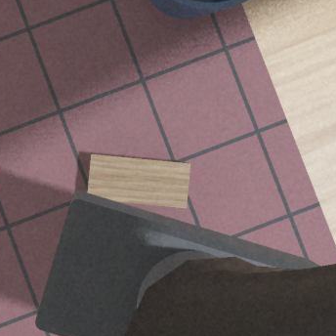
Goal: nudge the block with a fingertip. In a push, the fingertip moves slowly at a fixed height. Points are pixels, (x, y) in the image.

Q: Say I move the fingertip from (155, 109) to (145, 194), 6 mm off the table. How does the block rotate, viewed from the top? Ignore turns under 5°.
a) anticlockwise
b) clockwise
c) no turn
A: b
